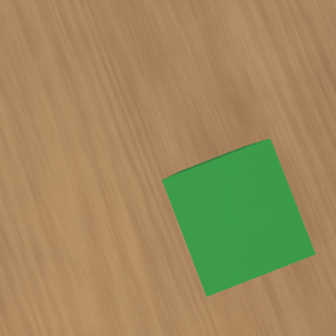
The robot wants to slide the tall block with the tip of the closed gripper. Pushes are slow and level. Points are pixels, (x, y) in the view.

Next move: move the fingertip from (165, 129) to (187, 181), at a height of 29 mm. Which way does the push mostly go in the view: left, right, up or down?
down

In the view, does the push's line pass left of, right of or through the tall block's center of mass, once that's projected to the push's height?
Left of it

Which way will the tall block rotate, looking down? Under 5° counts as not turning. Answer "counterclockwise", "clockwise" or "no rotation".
counterclockwise
